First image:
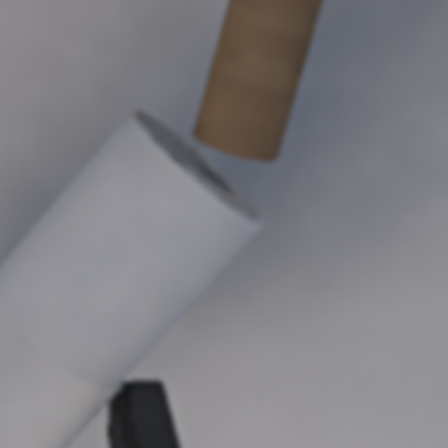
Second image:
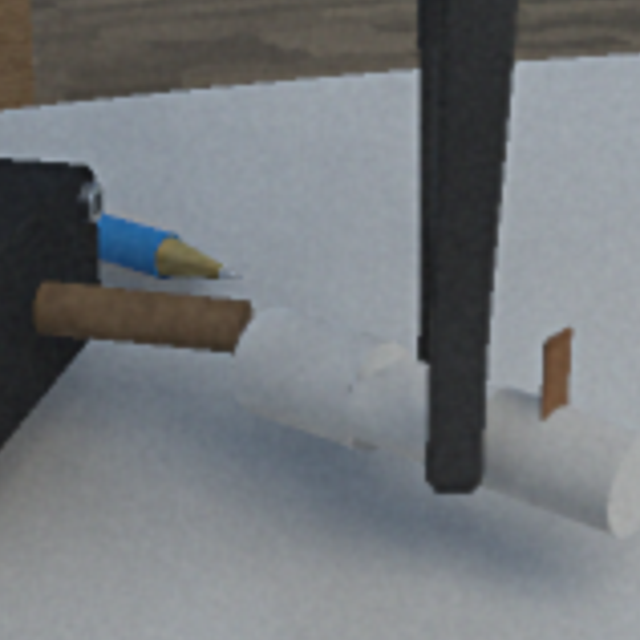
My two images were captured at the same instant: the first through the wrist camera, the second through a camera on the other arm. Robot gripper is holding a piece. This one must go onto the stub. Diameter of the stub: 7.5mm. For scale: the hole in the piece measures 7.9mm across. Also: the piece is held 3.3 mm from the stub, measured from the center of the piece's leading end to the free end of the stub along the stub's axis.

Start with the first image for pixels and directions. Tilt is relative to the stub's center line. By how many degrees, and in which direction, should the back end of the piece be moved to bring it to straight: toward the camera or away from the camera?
7°, away from the camera

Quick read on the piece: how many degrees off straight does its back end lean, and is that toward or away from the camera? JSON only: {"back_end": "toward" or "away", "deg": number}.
{"back_end": "toward", "deg": 7}

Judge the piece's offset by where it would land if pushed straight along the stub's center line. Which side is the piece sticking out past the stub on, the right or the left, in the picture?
left

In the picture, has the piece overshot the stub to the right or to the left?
It has overshot to the left.

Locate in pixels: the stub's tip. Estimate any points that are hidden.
(235, 145)

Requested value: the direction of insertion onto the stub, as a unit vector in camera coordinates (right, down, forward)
[0.22, -0.91, -0.36]

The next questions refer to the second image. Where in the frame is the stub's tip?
(245, 327)

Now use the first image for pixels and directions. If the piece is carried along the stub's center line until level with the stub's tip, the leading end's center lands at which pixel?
(209, 129)

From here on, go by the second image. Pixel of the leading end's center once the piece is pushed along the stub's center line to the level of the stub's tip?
(242, 356)

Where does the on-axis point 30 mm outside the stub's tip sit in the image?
(462, 350)

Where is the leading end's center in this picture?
(265, 359)

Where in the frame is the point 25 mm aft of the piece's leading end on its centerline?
(412, 408)

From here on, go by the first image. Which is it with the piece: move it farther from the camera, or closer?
Move it closer to the camera, 3.2 mm.

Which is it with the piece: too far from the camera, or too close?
Too far from the camera, 3.2 mm.

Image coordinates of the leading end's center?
(199, 165)
